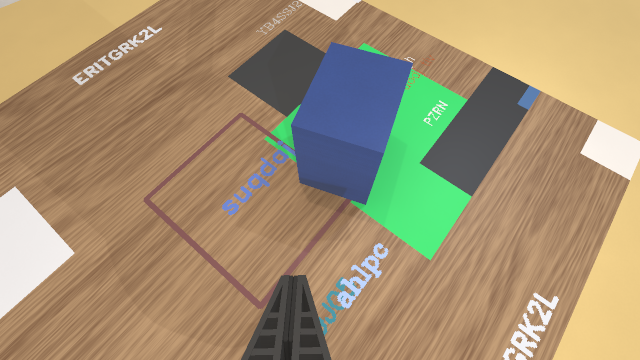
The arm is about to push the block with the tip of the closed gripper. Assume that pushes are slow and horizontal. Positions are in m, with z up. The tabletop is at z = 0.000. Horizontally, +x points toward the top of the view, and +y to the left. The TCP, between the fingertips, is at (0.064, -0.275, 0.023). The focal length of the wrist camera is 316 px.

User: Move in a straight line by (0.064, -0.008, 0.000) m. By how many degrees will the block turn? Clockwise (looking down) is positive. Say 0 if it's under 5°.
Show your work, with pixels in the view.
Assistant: The push goes from (294, 289) to (317, 145).
In the view, it goes mostly up.
The center of mass is at (349, 129).
The push's line passes left of the center of mass.
Pushing up, left of the center of mass, turns it clockwise.
Answer: 18

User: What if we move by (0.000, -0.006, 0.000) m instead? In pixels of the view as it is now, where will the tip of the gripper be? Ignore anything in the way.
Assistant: (310, 289)

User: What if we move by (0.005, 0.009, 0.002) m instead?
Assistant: (271, 274)

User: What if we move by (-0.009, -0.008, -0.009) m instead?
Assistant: (315, 316)

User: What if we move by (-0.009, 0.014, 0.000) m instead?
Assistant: (254, 314)
